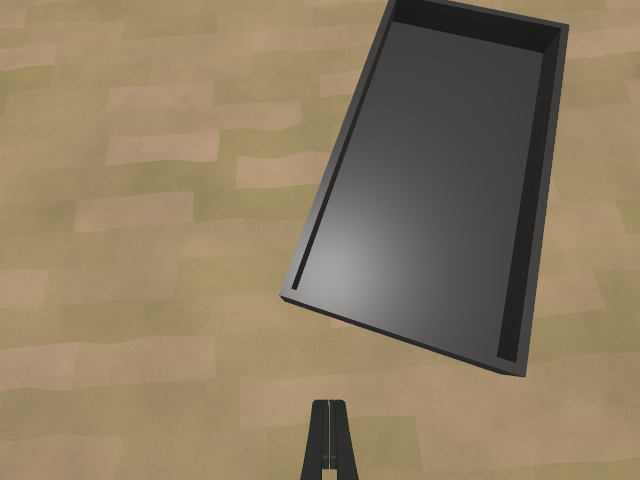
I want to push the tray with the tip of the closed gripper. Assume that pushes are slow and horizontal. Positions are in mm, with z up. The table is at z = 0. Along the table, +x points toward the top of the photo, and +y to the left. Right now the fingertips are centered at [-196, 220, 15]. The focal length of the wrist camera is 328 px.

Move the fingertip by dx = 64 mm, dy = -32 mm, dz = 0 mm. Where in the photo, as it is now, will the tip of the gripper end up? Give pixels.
[401, 243]

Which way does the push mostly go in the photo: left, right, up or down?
up

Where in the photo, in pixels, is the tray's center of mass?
[435, 156]

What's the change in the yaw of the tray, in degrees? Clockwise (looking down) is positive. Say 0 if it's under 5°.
0

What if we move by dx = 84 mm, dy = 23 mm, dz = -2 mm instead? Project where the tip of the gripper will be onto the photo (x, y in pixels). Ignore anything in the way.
[278, 206]

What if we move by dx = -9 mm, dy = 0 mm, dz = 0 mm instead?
[329, 430]

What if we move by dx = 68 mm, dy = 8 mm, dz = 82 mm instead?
[289, 109]
